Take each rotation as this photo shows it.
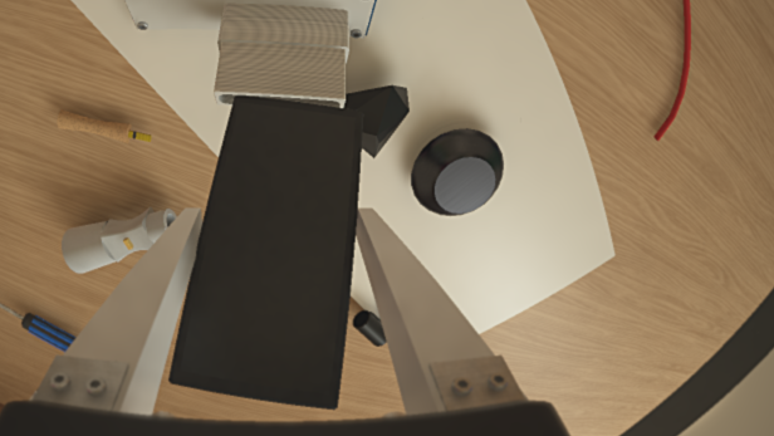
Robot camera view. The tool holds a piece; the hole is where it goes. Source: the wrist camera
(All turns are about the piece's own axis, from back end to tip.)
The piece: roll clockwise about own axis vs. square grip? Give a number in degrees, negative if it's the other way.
1
